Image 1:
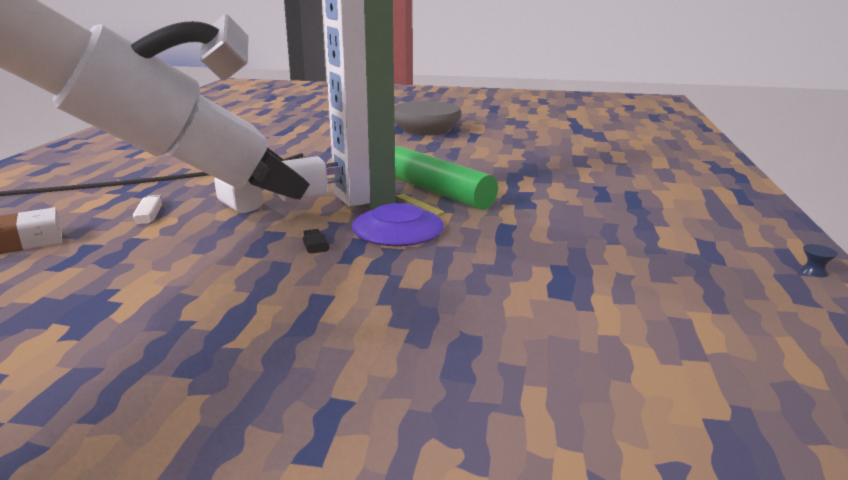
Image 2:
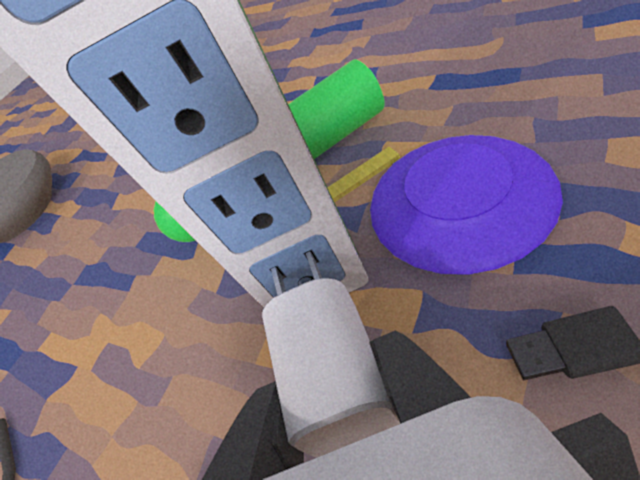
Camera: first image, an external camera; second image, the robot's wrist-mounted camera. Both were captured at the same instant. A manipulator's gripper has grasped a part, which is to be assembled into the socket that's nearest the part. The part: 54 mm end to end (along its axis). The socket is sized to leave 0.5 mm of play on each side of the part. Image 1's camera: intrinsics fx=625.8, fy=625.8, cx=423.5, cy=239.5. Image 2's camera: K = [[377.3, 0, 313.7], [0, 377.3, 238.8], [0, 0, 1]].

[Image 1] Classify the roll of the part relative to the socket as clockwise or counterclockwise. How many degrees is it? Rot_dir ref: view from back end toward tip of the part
2 degrees clockwise
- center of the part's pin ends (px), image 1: x=339, y=172
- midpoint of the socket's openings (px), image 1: x=340, y=173
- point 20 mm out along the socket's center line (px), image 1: x=318, y=177
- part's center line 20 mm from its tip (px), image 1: x=318, y=176
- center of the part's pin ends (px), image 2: x=298, y=272
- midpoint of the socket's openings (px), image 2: x=300, y=273
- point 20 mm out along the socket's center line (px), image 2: x=315, y=321
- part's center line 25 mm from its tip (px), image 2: x=318, y=334
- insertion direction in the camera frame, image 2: [-0.27, -0.70, 0.66]
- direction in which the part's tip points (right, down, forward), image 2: [-0.27, -0.70, 0.66]
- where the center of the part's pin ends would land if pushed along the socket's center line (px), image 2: x=298, y=272
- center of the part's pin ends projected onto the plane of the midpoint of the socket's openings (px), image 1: x=339, y=172
